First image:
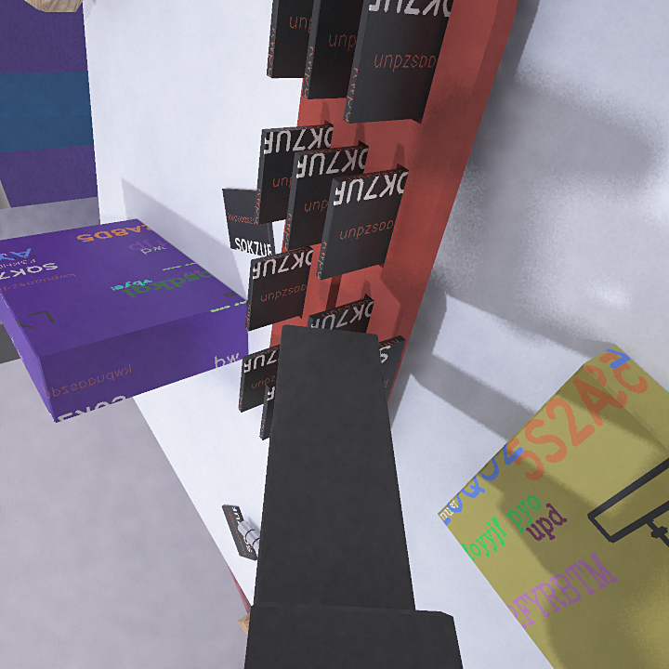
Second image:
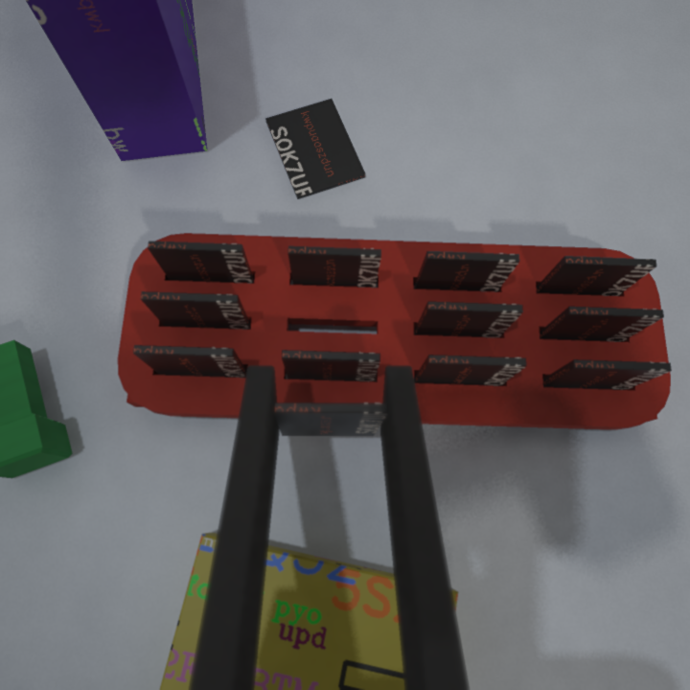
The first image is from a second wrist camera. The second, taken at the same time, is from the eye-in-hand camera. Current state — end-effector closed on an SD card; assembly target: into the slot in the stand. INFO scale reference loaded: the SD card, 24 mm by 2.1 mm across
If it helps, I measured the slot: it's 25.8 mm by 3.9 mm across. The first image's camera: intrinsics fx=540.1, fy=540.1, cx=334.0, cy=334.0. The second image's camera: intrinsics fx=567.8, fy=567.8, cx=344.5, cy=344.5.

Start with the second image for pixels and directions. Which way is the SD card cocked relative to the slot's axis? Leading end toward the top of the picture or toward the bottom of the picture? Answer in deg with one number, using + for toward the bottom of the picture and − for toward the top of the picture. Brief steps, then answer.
Leading end at (327, 432)
30 mm back along its center line: (331, 409)
If it were straight, that would be at (327, 413)
The difference has a component of 3.7 px toward the top of the picture
At about 4.66 px/mm, that's 3.7 / 4.66 = 0.8 mm
Its back end leans asin(0.8 / 30) = 2° that way, so its leading end points toward the bottom of the picture
Answer: 2

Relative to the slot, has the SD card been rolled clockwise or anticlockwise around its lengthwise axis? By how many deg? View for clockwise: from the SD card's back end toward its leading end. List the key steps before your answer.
Across its leading end, its midline runs from (282, 432) to (373, 432)
Matched to the slot, that would run from (282, 430) to (373, 433)
So it's rolled about 2° anticlockwise
Answer: anticlockwise, 2 degrees

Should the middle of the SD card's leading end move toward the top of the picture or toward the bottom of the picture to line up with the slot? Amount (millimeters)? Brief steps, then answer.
Leading end at (327, 432), slot at (332, 325)
Gap along the axis ≈ 2.4 mm
Pushed straight in, it lands at (327, 433)
Its miss has a component of 107.5 px toward the bottom of the picture
Scale that way ≈ 3.55 px/mm
Offset = 107.5 / 3.55 = 30.3 mm
Answer: up, 30.3 mm

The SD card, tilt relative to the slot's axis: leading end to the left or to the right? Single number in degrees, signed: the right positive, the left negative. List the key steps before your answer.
Leading end at (327, 432)
30 mm back along its center line: (331, 409)
If it were straight, that would be at (327, 413)
The difference has a component of 3.7 px to the right
At about 4.7 px/mm, that's 3.7 / 4.7 = 0.8 mm
Its back end leans asin(0.8 / 30) = 2° that way, so its leading end points to the left
Answer: -2
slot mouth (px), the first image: (330, 307)
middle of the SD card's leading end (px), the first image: (392, 373)
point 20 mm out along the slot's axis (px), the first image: (272, 325)
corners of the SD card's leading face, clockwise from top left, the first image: (401, 334), (406, 339), (384, 409), (380, 404)
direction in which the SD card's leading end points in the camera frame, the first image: [0.79, -0.24, 0.56]
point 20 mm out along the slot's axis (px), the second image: (333, 300)
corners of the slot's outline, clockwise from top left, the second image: (287, 317), (378, 320), (378, 333), (286, 330)
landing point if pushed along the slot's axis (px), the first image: (399, 371)

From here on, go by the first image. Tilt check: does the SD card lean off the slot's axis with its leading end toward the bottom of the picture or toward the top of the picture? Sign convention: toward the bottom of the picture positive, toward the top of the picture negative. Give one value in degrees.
2
